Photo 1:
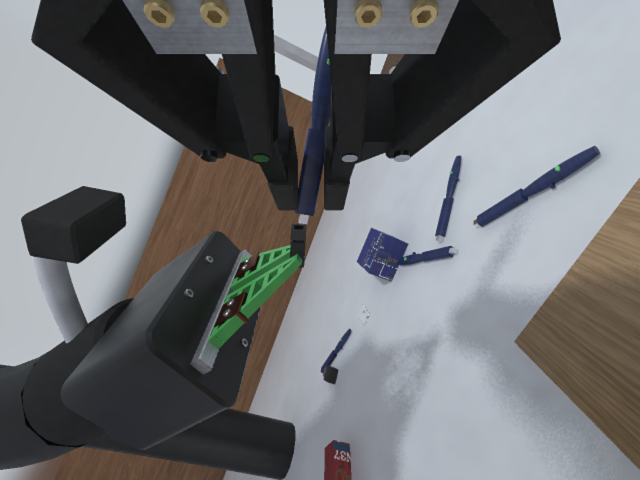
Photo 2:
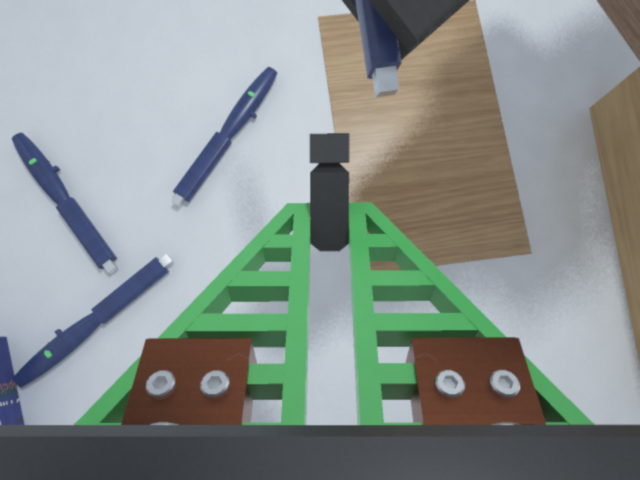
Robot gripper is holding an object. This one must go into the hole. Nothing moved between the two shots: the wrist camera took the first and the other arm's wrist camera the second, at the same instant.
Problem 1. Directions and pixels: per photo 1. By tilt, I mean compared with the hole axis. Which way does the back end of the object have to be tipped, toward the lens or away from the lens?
Toward the lens

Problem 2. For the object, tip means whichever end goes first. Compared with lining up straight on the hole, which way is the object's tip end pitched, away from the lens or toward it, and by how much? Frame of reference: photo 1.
Toward the lens, 8°

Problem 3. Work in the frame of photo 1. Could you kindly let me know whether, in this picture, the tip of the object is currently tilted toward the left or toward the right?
The tip is tilted toward the left.

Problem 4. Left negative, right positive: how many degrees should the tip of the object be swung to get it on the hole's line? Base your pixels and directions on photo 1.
7°

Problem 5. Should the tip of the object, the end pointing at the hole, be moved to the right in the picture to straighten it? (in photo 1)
Yes

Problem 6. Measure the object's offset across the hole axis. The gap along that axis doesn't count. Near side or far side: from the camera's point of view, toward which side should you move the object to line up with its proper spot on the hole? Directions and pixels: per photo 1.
Far side

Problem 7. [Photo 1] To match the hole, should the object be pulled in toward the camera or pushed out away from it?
Pushed out

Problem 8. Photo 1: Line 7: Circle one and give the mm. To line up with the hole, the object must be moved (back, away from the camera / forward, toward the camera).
Back, away from the camera, 12 mm

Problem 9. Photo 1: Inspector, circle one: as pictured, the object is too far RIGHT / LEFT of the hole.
Right

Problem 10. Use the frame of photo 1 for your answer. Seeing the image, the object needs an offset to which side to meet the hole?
The left

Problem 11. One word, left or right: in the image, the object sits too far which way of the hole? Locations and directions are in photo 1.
right
